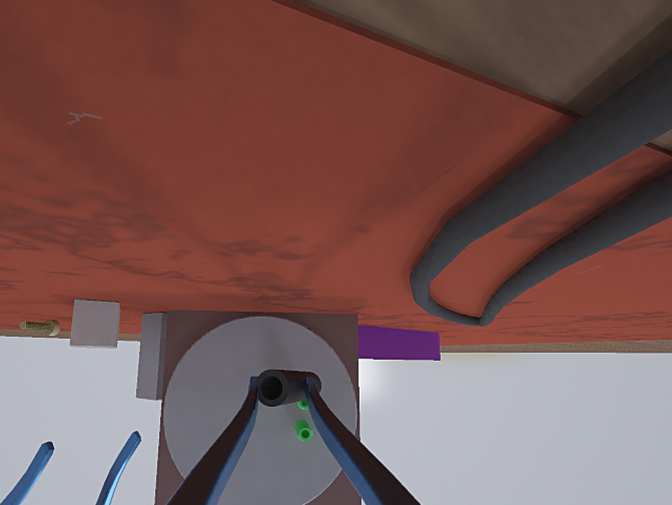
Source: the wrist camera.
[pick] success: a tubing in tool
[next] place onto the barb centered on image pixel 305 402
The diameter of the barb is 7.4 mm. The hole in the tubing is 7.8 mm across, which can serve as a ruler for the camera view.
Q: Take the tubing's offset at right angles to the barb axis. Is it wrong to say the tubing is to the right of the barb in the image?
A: No
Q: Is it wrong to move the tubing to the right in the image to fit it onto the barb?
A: Yes
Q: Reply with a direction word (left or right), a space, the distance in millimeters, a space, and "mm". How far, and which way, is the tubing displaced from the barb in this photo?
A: right 0.9 mm
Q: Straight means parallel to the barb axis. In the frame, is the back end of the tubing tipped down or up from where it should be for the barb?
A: up
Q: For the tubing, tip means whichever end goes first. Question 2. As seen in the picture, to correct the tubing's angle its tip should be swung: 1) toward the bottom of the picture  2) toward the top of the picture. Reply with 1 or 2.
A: 2
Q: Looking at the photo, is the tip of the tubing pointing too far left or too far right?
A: It's pointing too far right.
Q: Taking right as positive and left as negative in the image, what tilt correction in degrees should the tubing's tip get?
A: -22°
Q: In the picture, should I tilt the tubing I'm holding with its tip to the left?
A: Yes
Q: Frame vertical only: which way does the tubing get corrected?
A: Toward the bottom
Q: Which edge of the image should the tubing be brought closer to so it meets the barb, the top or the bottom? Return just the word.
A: bottom
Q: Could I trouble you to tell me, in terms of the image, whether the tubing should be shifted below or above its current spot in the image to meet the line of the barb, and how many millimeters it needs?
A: Below, 8.2 mm
